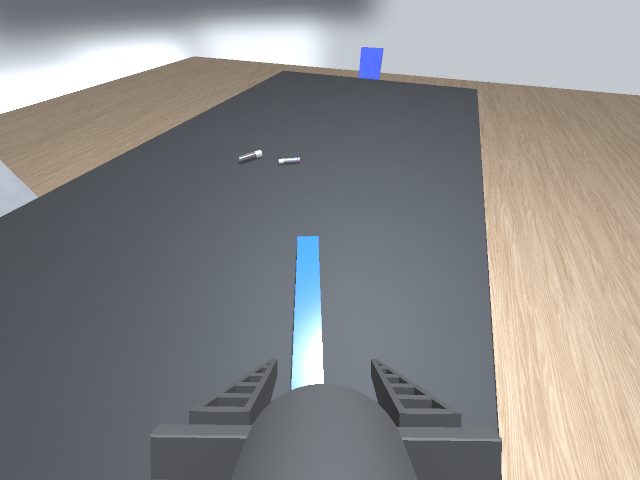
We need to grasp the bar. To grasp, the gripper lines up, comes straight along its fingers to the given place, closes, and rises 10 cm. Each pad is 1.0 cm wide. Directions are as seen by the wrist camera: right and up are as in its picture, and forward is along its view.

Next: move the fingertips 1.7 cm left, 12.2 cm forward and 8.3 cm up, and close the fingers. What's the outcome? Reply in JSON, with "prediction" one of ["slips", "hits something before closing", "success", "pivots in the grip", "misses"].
{"prediction": "misses"}

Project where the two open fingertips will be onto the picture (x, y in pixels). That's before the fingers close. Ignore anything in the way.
(281, 233) and (332, 233)

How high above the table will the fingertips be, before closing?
7.8 cm

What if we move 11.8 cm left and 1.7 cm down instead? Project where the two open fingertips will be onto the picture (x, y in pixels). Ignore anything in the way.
(81, 394) and (173, 394)

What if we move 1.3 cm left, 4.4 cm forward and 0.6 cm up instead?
(271, 330) and (343, 330)

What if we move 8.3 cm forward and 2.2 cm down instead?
(292, 345) and (352, 345)

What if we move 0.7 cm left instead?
(266, 366) and (359, 367)
